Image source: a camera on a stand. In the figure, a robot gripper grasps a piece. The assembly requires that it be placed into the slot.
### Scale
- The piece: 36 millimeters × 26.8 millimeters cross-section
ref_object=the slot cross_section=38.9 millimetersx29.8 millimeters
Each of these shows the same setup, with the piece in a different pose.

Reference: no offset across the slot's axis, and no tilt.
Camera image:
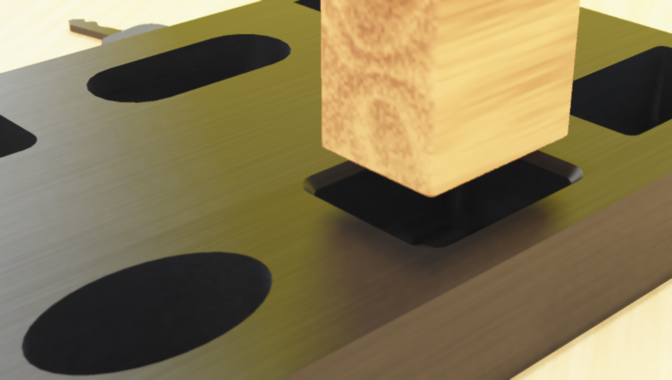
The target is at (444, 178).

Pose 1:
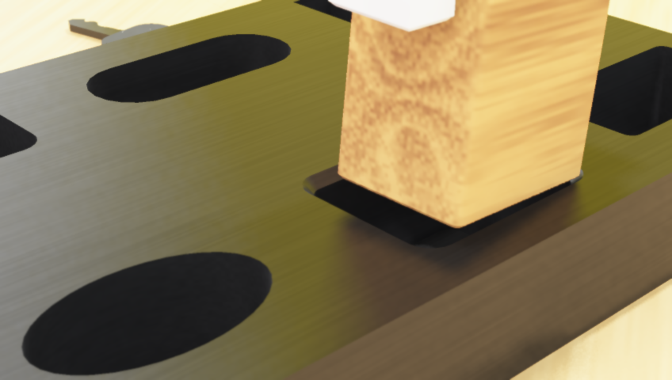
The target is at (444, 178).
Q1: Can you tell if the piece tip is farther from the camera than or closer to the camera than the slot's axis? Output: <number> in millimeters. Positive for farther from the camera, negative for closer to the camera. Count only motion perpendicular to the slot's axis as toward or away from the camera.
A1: -3.8

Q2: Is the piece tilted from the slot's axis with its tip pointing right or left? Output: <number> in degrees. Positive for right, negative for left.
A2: -4

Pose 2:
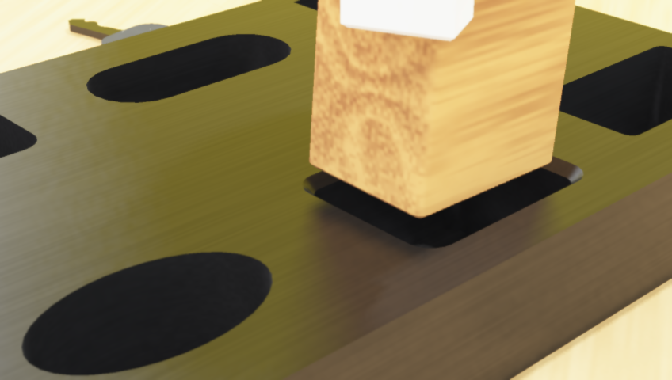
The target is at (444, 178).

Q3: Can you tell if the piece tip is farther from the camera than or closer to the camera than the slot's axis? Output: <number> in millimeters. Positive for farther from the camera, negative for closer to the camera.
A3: -0.5

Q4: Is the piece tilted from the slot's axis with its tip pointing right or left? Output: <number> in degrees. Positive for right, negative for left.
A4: -3

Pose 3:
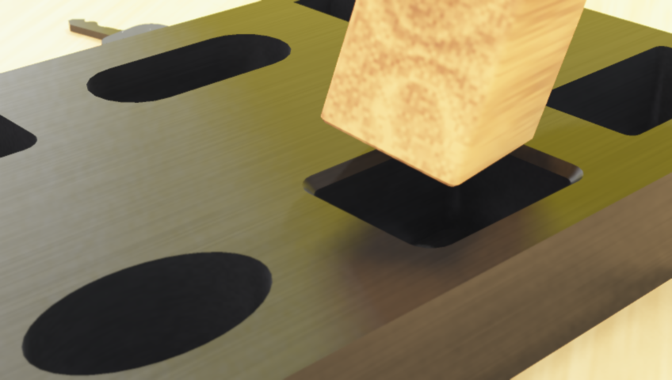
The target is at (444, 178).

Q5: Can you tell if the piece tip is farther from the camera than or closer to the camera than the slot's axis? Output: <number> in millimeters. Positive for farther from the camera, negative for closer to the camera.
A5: 2.3

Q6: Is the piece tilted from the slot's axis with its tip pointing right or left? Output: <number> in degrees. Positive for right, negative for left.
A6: -16

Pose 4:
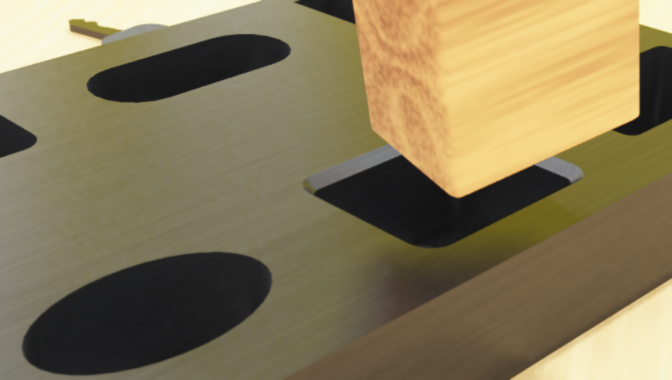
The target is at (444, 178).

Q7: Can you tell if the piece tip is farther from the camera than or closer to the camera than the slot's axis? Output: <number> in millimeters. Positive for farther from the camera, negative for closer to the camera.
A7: -9.2

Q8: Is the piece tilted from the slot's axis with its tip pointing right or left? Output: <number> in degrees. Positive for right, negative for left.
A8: 7

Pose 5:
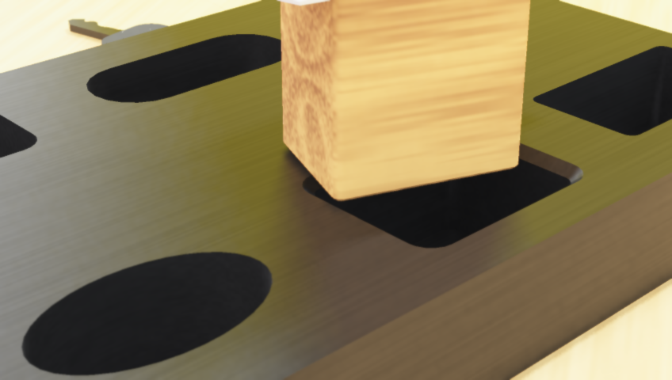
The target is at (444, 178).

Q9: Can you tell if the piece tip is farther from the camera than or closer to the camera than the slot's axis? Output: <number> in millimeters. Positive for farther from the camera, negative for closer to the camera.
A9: 7.7

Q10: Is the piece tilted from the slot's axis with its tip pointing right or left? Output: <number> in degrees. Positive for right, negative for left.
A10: 0

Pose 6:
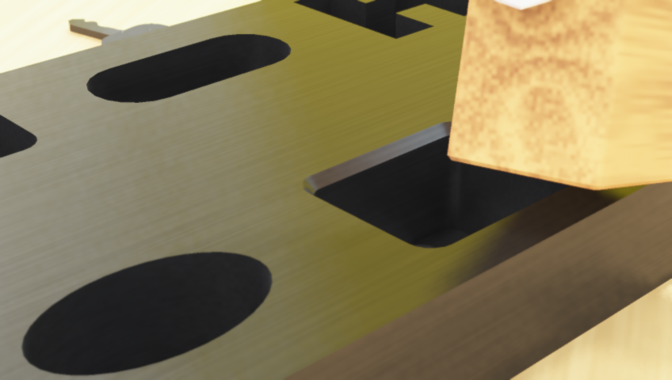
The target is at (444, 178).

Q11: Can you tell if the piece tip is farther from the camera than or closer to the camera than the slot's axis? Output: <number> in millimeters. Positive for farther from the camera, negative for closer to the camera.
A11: -10.0

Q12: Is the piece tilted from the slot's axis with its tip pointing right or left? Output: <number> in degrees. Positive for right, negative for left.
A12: -4

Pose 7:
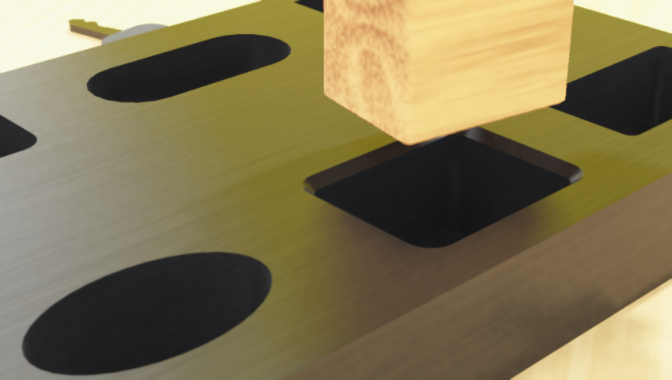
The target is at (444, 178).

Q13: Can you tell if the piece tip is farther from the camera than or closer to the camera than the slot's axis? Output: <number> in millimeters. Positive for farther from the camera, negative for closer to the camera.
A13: 11.1

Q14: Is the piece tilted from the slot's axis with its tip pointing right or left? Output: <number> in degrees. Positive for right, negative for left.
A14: 0
